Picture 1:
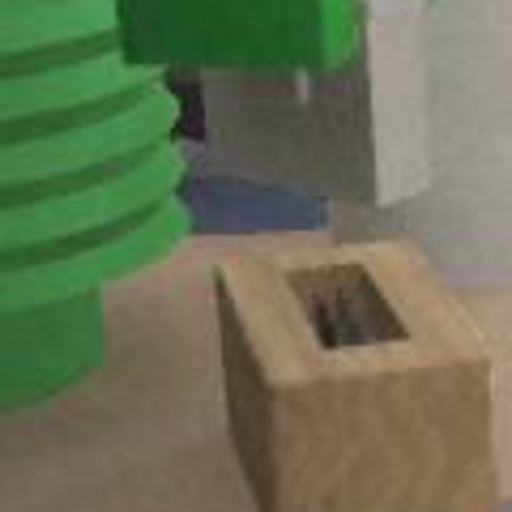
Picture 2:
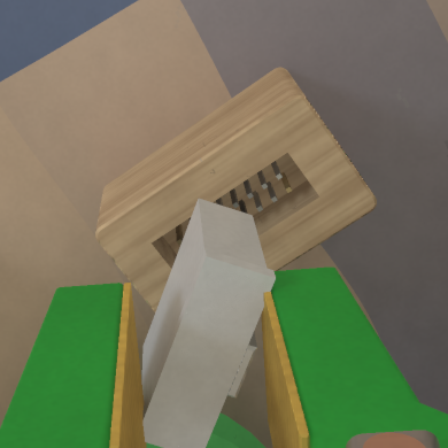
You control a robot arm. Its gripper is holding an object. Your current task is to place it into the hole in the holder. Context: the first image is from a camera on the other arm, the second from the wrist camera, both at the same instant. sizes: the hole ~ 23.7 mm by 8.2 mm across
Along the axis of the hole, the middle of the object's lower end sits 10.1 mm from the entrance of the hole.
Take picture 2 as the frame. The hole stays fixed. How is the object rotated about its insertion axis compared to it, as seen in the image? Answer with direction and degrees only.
counterclockwise 35 degrees

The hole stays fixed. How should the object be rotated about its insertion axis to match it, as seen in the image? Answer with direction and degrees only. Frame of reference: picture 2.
clockwise 35 degrees

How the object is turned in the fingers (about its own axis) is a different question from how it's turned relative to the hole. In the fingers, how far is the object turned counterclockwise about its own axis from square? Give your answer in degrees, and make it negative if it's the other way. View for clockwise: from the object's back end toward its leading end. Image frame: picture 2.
-24

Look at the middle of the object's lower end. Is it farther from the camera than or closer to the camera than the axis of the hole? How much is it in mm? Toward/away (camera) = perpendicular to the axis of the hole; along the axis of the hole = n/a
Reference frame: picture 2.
farther, 3.8 mm

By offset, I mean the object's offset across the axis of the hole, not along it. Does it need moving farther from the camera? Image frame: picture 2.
No.

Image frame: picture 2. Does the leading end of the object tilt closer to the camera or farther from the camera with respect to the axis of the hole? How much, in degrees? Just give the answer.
0°
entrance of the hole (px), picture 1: (343, 303)
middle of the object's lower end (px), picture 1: (318, 182)
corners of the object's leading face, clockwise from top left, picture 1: (210, 174), (264, 157), (431, 191), (378, 210)
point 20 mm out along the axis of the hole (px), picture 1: (329, 101)
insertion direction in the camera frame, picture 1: [0.04, 0.94, 0.33]
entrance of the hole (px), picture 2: (234, 220)
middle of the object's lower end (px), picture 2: (196, 281)
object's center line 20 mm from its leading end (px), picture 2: (203, 360)
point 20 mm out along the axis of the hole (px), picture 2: (248, 282)
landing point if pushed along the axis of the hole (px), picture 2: (193, 250)
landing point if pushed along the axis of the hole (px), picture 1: (325, 280)
